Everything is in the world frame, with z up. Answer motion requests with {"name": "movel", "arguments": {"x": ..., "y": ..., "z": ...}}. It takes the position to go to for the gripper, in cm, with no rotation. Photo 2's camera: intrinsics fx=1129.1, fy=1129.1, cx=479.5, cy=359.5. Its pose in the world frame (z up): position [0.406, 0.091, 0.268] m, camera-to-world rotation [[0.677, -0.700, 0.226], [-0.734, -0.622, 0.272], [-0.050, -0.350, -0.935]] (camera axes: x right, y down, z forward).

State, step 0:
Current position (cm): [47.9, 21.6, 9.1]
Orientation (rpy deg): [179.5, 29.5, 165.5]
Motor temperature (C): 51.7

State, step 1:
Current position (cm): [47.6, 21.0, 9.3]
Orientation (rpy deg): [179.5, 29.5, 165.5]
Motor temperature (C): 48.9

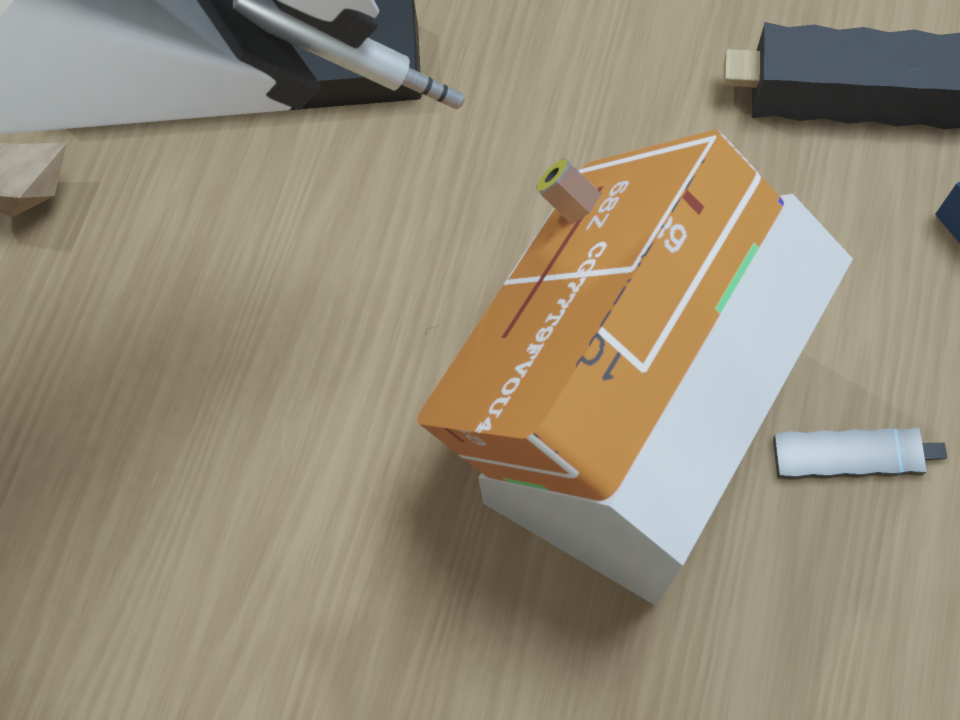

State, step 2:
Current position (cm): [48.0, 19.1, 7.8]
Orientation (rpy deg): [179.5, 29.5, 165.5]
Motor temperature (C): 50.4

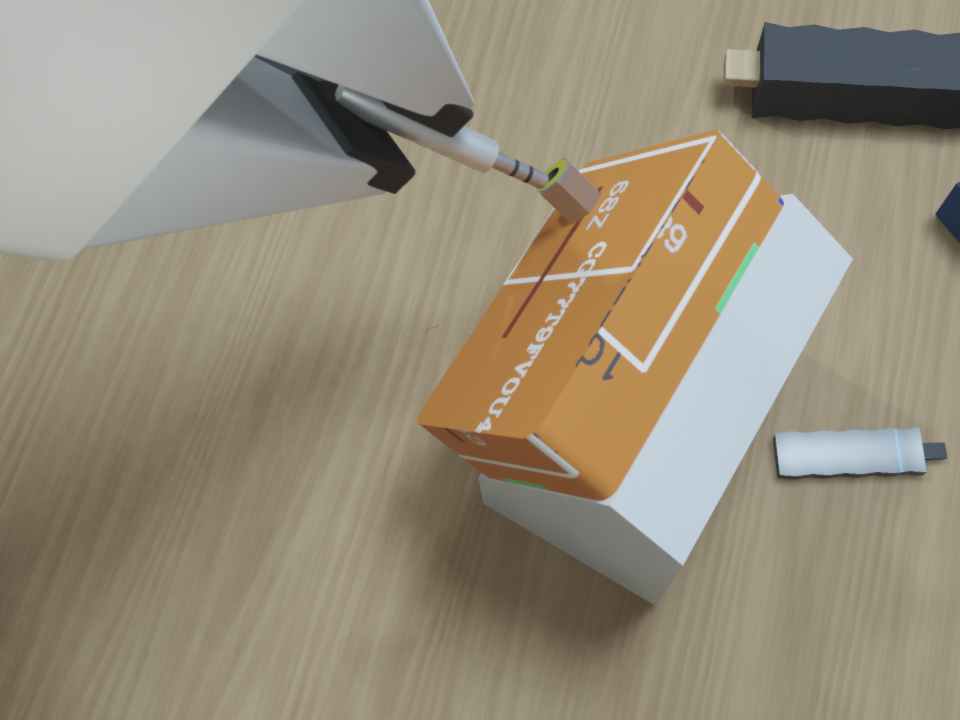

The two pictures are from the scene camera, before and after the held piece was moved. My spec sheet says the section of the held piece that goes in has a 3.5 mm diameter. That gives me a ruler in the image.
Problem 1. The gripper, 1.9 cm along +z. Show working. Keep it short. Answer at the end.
Now at [48.0, 19.1, 7.8]
Move by [0.0, 0.0, 1.9]
x: 48.0 + 0.0 = 48.0
y: 19.1 + 0.0 = 19.1
z: 7.8 + 1.9 = 9.7
Answer: {"name": "movel", "arguments": {"x": 48.0, "y": 19.1, "z": 9.7}}
